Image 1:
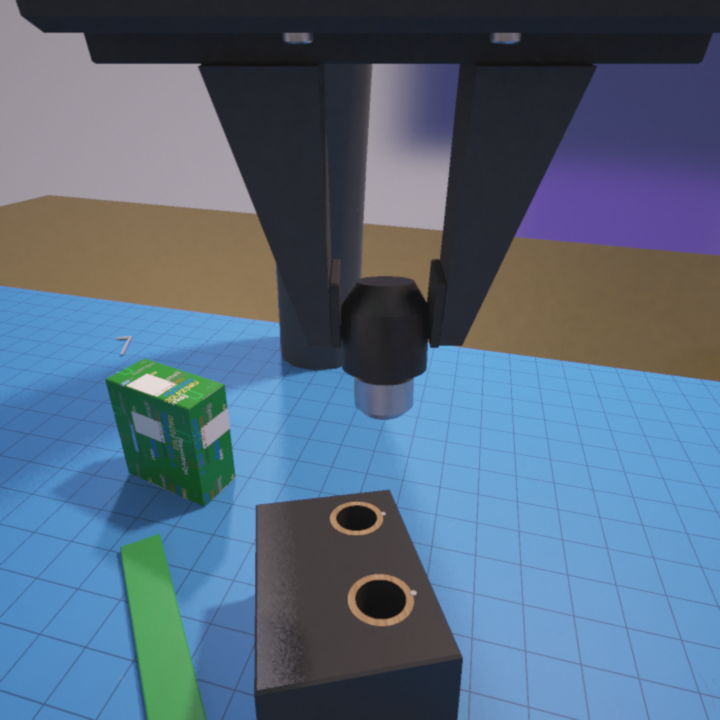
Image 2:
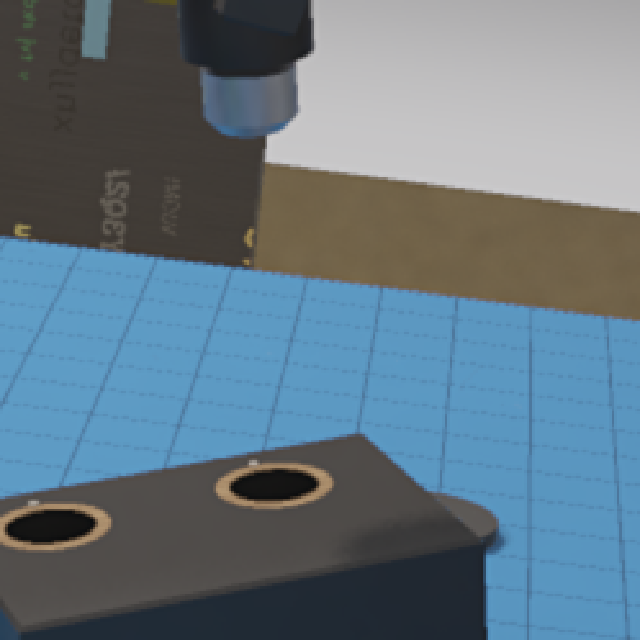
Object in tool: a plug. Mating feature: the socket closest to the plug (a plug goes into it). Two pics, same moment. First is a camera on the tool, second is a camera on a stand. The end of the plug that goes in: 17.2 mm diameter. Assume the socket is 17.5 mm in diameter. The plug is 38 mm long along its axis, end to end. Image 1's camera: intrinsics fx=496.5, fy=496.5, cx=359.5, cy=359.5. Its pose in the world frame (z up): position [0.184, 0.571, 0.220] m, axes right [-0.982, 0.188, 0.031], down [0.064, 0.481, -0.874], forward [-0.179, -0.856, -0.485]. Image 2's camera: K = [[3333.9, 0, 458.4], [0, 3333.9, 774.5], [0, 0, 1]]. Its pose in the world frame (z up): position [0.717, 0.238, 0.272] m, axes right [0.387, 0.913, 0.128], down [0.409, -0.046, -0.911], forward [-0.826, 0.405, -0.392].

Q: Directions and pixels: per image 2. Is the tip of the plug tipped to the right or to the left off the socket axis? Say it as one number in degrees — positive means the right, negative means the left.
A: 0
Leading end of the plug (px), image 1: (383, 411)
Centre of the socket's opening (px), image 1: (380, 598)
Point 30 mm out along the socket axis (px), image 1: (381, 525)
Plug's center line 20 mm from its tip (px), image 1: (384, 345)
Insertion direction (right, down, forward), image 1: [0.00, 0.94, 0.33]
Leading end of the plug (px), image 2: (252, 127)
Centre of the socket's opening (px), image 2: (274, 485)
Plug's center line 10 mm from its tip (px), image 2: (249, 73)
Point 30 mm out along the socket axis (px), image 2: (265, 336)
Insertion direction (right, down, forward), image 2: [0.03, 0.89, 0.46]
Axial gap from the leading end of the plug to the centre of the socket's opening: 70.1 mm
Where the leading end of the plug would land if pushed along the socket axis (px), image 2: (274, 485)
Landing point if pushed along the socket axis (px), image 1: (380, 598)
